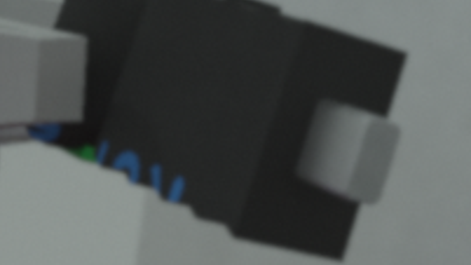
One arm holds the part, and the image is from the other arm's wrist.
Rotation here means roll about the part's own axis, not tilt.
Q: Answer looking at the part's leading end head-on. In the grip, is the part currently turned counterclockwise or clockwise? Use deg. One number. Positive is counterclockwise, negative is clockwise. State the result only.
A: -15
